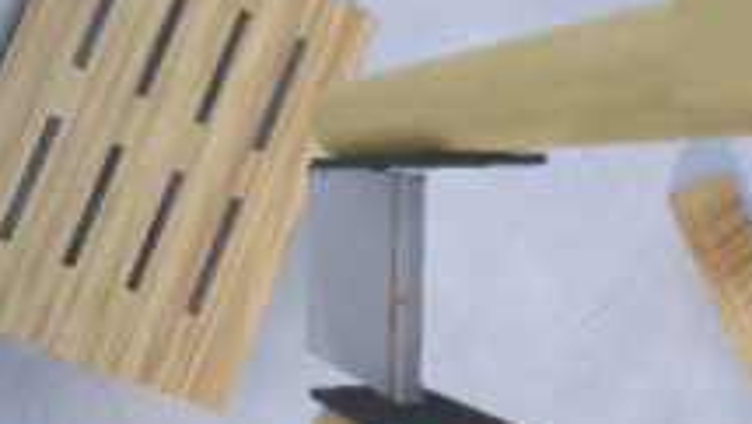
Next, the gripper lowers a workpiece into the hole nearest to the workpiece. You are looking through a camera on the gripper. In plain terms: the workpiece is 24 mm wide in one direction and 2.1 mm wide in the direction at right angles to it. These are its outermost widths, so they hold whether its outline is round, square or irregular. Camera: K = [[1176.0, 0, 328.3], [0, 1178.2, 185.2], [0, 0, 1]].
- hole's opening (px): (156, 230)
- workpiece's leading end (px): (313, 257)
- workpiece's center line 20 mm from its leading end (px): (371, 276)
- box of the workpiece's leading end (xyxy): [304, 164, 322, 349]
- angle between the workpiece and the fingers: 3.3 degrees
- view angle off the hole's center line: 14.5 degrees
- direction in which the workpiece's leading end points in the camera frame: [-0.34, -0.05, 0.94]
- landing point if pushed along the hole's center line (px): (158, 226)
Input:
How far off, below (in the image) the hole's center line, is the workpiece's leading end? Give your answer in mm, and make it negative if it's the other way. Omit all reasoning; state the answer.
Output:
-0.7
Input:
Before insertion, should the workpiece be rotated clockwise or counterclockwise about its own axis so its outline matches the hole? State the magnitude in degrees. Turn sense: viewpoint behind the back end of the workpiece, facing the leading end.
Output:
clockwise, 23.0 degrees
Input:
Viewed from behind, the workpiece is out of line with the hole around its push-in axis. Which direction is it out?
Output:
Counterclockwise
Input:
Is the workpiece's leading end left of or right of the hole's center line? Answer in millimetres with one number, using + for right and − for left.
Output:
0.5
